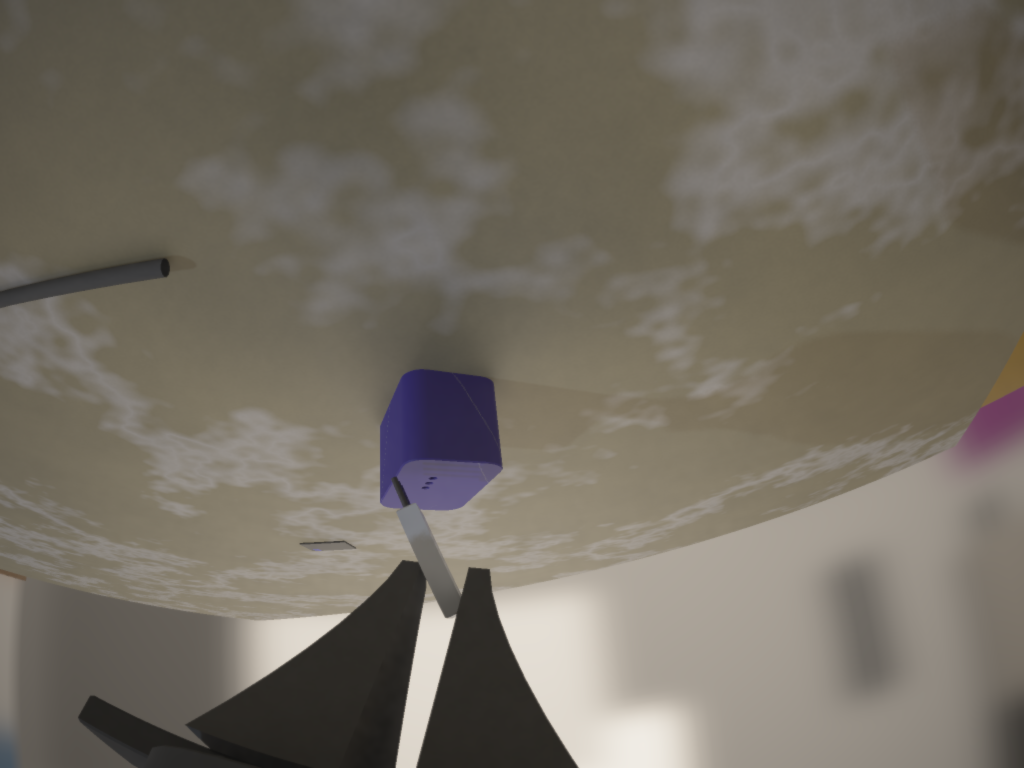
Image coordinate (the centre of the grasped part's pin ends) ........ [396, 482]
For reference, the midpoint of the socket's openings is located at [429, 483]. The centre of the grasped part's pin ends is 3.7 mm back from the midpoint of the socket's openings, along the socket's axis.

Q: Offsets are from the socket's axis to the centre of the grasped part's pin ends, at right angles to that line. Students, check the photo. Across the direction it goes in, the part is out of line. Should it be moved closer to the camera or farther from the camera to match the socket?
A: Farther

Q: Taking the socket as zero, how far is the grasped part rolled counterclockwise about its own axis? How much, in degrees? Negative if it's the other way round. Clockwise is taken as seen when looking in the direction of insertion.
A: 23

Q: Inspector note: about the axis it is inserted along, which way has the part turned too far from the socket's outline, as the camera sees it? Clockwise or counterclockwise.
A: counterclockwise

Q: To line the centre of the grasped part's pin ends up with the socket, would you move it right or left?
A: right

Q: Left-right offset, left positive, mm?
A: 7.4 mm

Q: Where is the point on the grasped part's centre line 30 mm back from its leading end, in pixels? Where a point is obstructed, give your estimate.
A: [455, 608]

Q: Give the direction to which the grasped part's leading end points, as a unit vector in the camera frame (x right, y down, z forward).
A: [-0.45, -0.81, 0.39]

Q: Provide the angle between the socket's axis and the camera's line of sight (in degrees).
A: 71°

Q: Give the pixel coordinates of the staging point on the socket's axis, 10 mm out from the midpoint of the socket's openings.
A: [431, 523]

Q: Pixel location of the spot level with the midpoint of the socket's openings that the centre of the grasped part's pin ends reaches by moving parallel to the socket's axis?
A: [396, 466]
